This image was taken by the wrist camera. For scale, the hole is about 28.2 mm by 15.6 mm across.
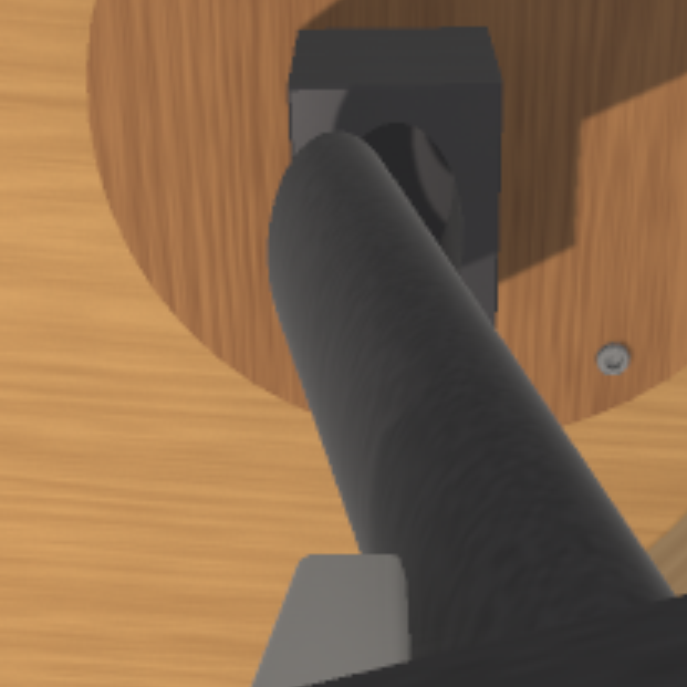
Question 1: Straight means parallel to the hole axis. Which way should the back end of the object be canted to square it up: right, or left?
It should be canted left.

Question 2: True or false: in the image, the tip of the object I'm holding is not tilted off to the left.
False

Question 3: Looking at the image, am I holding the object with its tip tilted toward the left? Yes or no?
Yes

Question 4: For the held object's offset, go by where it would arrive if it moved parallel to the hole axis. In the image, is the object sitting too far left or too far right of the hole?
Left

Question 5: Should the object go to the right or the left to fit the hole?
It should go to the right.

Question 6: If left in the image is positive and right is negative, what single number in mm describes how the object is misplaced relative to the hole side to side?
+6.7 mm

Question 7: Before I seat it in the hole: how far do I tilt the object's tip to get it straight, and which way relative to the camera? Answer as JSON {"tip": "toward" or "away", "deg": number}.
{"tip": "toward", "deg": 2}

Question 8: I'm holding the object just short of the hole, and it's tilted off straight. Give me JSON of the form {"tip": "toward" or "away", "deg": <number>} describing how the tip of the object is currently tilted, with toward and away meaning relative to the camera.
{"tip": "away", "deg": 2}

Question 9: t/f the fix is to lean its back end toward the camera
false

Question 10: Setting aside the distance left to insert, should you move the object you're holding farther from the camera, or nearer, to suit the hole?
Farther

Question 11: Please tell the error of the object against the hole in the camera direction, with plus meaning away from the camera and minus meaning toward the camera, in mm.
-3.0 mm
